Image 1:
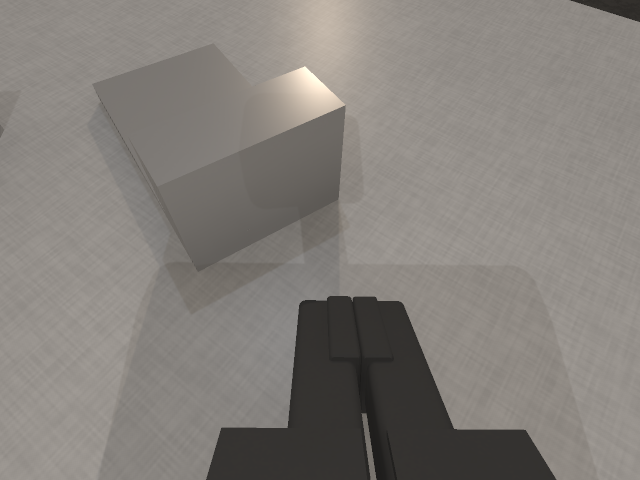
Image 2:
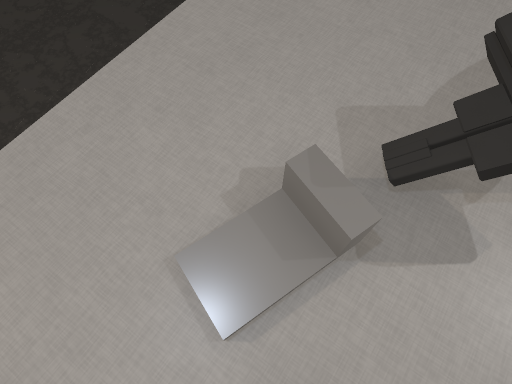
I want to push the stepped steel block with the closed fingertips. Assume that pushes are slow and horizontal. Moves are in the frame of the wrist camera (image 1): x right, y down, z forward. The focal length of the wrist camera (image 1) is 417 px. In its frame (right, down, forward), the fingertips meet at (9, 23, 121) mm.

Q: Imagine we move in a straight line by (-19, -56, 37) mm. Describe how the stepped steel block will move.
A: It slides, and turns counterclockwise by about 15° (seen from above).

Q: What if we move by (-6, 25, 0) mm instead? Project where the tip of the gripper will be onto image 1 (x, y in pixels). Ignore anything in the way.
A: (330, 408)

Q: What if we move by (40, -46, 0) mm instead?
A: (489, 162)

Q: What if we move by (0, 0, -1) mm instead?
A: (351, 320)
